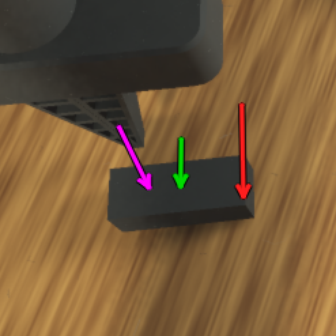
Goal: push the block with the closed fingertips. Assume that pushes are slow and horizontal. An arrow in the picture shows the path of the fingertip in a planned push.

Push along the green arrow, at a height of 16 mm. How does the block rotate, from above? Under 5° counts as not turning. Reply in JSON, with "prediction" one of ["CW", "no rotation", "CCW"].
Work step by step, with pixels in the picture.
The push goes from (181, 138) to (180, 186).
In the picture, it goes mostly down.
The center of mass is at (183, 193). Projected to the push's height, it's at (180, 190).
The push's line passes through the center of mass.
Pushing down, through the center of mass, slides it with almost no turn.
Answer: {"prediction": "no rotation"}
